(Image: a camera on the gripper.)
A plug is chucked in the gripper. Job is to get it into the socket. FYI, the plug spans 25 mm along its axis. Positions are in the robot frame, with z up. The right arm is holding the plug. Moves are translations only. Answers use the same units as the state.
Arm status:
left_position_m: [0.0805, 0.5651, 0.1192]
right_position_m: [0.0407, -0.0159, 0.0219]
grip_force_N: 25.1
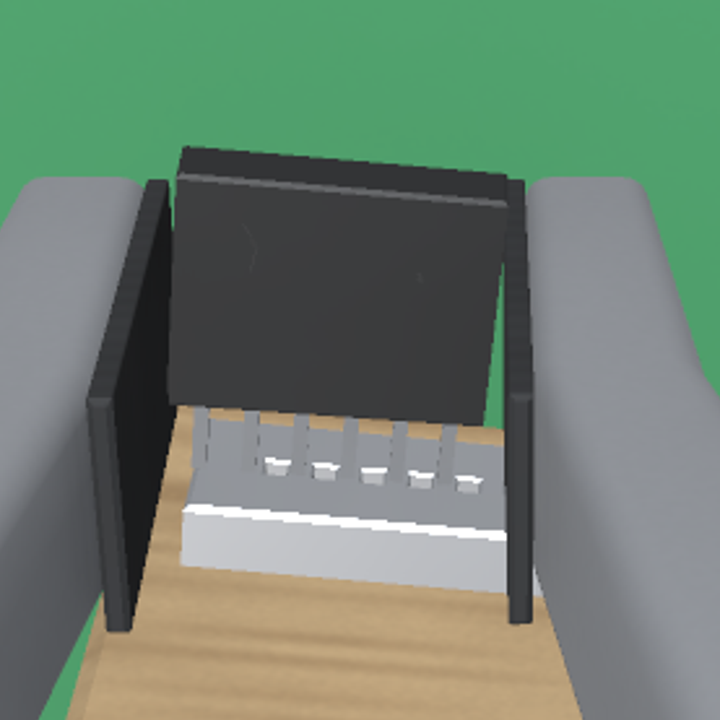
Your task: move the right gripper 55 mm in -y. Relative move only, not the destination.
[0.0000, -0.0550, 0.0000]
